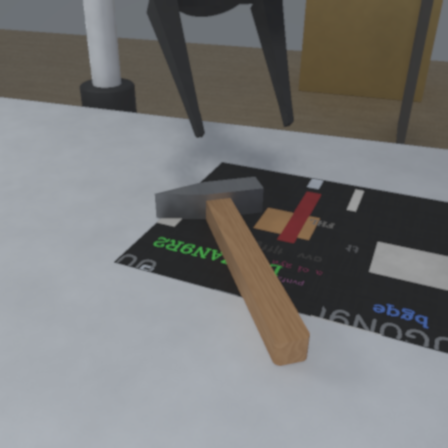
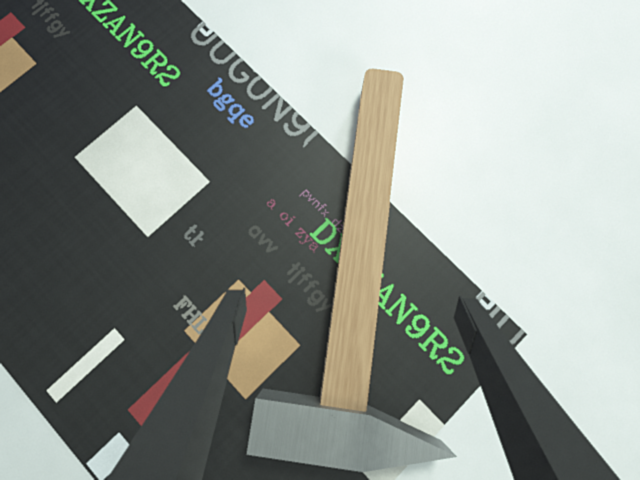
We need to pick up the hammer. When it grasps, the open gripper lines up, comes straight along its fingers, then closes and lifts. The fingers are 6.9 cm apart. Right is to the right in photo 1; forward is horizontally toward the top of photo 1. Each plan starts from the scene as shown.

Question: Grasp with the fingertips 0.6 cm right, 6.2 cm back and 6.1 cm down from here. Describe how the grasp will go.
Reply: The fingers miss it, and close on air.

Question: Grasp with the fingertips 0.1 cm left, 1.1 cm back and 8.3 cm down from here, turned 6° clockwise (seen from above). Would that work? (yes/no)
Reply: no

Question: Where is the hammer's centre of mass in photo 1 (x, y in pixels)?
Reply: (221, 205)
